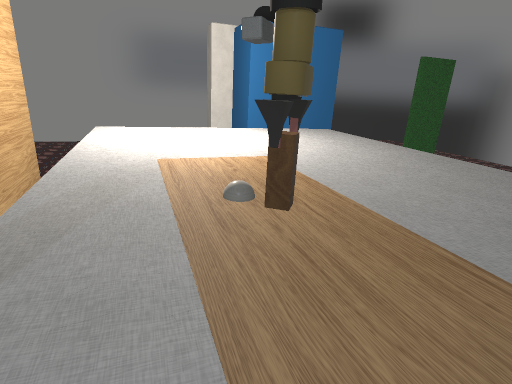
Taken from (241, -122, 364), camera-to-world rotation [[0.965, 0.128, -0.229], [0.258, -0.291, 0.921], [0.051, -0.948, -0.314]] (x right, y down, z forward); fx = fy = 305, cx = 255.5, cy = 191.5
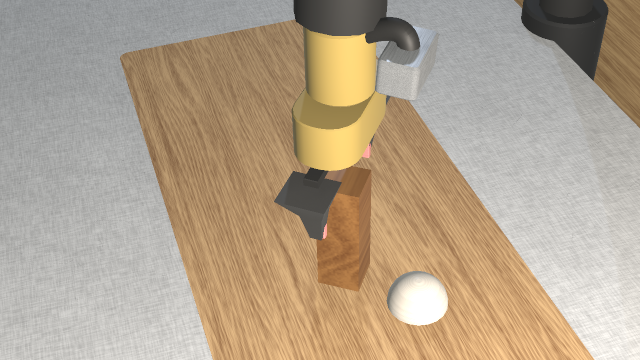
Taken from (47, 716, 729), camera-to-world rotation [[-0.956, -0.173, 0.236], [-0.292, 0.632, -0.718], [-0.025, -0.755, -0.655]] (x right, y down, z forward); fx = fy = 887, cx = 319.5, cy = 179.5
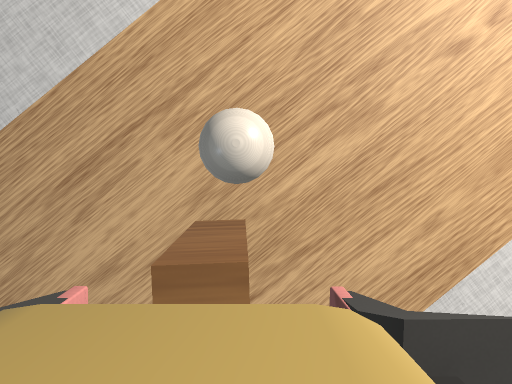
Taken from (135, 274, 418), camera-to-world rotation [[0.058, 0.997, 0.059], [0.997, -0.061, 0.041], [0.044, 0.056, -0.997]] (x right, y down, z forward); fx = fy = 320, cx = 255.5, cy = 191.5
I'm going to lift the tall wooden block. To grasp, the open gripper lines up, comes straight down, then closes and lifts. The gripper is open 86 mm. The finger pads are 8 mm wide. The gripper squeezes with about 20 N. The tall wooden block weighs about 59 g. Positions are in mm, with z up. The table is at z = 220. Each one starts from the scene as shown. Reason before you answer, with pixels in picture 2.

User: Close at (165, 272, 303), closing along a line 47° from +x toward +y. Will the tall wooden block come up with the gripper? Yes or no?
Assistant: Open fingertips: (305, 231) and (409, 188)
Their height above the table: 83 mm
Way in: clear.
The fingers overlap it by 14 mm from their tips.
They meet a corner or a slope.
That's too steep for friction to hold.
Answer: No

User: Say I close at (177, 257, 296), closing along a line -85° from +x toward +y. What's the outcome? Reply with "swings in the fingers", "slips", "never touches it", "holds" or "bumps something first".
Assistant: Open fingertips: (335, 241) and (358, 162)
Their height above the table: 76 mm
Way in: clear.
The fingers overlap it by 21 mm from their tips.
Width at the pads: 31 mm
Once gripped, the pads press on it head-on.
Weight: about 59 g
Center of mass: (343, 228), 3 mm horizontally from the middle of where it's gripped
The pads can hold that.
Answer: holds

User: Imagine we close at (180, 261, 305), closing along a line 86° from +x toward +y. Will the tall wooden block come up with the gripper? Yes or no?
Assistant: Open fingertips: (319, 232) and (361, 157)
Their height above the table: 85 mm
Way in: clear.
The fingers overlap it by 12 mm from their tips.
Width at the pads: 30 mm
Once gripped, the pads press on it head-on.
Weight: about 59 g
Center of mass: (343, 228), 1 mm horizontally from the middle of where it's gripped
The pads can hold that.
Answer: Yes

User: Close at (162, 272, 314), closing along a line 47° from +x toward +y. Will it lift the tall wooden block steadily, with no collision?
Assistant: Open fingertips: (308, 220) and (413, 177)
Their height above the table: 94 mm
Way in: clear.
The fingers overlap it by 3 mm from their tips.
They meet a corner or a slope.
That's too steep for friction to hold.
Answer: No.

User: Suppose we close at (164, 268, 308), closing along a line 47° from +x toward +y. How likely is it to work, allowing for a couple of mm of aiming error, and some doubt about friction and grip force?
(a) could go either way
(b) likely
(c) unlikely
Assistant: Open fingertips: (308, 223) and (412, 180)
Their height above the table: 88 mm
Way in: clear.
The fingers overlap it by 9 mm from their tips.
They meet a corner or a slope.
That's too steep for friction to hold.
Answer: c
